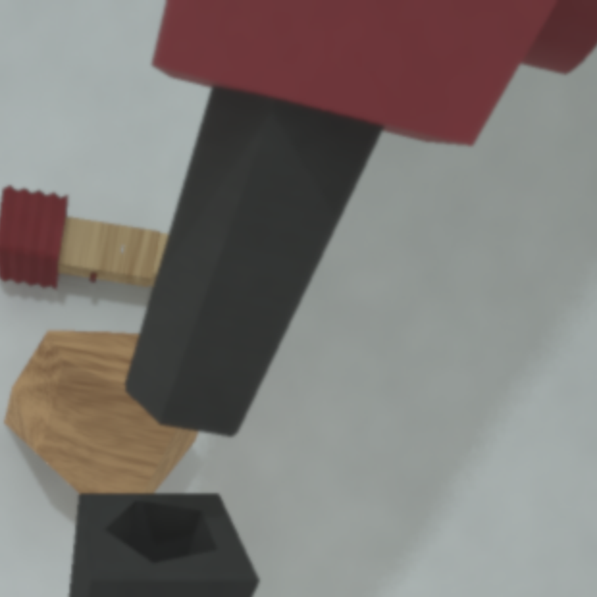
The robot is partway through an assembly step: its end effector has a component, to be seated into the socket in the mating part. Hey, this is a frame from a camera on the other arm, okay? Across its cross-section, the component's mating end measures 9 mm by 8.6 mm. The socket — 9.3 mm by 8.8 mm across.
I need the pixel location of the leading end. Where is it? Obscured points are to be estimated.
[184, 408]

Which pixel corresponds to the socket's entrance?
[162, 529]

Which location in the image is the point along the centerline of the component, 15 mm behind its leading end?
[303, 101]

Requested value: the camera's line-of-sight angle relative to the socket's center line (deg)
58 degrees

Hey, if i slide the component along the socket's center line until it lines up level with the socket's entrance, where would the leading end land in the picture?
[159, 517]

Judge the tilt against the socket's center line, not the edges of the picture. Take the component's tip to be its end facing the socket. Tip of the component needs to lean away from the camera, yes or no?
Yes

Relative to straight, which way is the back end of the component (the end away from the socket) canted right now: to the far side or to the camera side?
Far side

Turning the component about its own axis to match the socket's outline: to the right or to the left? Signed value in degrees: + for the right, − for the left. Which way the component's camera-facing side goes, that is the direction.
17

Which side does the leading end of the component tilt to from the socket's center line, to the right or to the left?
Left

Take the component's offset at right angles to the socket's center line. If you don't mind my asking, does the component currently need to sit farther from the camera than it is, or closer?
closer

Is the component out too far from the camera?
Yes
